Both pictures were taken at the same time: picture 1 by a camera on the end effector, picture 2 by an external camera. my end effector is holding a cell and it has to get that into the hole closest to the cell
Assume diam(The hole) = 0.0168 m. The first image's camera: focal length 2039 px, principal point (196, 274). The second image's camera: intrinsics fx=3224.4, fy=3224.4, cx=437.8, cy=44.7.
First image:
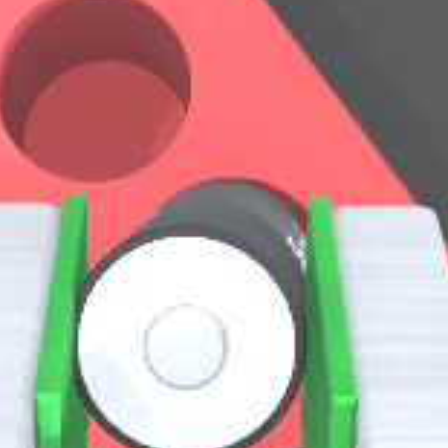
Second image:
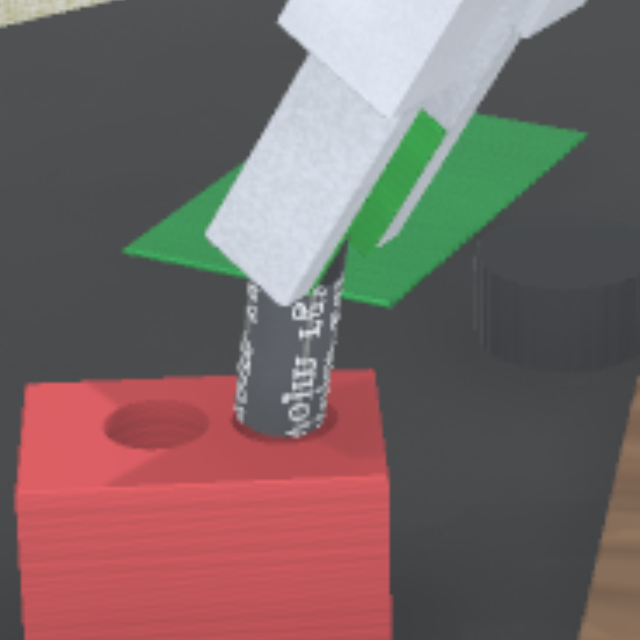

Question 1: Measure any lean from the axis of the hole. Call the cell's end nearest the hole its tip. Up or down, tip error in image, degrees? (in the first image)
Up 11°

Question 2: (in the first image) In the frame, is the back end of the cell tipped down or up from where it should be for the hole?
down

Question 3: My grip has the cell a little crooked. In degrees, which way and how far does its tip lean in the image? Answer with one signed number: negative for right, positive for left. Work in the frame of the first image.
-3°

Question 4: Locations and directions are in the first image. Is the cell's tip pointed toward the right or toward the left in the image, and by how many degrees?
Toward the right, 3°

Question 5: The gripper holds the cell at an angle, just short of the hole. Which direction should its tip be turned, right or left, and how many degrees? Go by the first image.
Left, 3 degrees

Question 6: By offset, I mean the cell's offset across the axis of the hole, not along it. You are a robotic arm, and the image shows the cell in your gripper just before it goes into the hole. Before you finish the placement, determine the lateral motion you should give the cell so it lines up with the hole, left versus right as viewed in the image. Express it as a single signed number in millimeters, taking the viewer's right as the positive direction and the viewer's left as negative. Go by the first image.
+0.7 mm
